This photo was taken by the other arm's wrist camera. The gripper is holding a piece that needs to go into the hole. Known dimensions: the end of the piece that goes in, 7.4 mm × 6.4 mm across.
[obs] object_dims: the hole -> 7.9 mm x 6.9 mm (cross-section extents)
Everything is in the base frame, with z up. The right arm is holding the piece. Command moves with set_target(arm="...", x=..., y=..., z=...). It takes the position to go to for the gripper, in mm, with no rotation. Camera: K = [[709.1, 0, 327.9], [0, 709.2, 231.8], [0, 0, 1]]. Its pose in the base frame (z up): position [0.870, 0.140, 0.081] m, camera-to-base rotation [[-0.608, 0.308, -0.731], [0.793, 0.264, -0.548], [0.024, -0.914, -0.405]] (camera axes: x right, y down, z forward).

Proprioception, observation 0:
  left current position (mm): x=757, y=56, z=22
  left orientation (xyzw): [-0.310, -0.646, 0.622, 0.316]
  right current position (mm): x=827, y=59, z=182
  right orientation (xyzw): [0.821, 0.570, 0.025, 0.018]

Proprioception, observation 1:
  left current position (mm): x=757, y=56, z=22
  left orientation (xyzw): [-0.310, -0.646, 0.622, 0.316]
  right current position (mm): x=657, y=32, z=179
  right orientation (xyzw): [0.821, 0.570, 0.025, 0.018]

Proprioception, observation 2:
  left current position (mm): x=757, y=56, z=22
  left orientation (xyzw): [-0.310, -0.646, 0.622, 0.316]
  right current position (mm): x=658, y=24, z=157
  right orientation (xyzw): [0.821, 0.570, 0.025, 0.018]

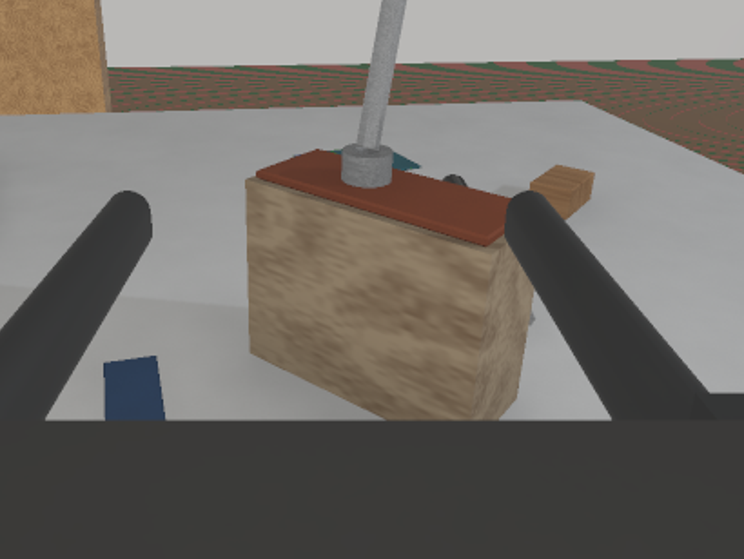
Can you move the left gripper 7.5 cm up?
set_target(arm="left", x=757, y=56, z=97)
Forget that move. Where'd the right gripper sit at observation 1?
x=657, y=32, z=179
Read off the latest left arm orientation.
[-0.310, -0.646, 0.622, 0.316]
